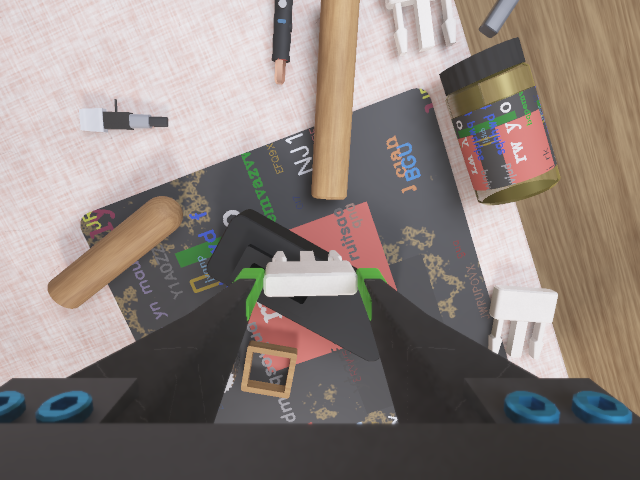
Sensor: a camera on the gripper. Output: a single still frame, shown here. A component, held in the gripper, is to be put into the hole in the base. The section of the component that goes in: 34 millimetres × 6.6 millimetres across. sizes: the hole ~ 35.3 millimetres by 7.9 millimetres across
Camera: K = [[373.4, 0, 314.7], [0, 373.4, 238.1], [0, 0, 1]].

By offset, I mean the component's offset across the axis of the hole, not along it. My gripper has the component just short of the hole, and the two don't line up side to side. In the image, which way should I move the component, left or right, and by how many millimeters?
Left, 11 mm

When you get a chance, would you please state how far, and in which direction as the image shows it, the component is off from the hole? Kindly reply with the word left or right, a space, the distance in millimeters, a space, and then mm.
right 11 mm

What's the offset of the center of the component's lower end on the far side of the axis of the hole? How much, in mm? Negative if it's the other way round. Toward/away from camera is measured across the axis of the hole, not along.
-20

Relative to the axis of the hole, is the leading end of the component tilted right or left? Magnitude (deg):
Left, 4°

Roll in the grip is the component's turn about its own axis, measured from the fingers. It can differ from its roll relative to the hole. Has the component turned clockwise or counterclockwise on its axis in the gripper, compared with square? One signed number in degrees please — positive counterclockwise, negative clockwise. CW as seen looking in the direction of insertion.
0

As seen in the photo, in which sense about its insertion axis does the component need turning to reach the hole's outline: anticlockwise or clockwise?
clockwise

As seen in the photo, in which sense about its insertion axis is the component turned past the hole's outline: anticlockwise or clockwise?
anticlockwise
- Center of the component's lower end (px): [306, 256]
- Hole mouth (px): [278, 283]
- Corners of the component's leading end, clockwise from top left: [276, 251], [335, 250], [335, 262], [276, 263]
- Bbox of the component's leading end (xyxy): [276, 250, 335, 263]
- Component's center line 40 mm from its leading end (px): [310, 280]
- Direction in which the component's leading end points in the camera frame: [-0.07, -0.20, 0.98]
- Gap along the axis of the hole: 6 mm
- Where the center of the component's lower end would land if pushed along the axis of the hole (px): [306, 254]
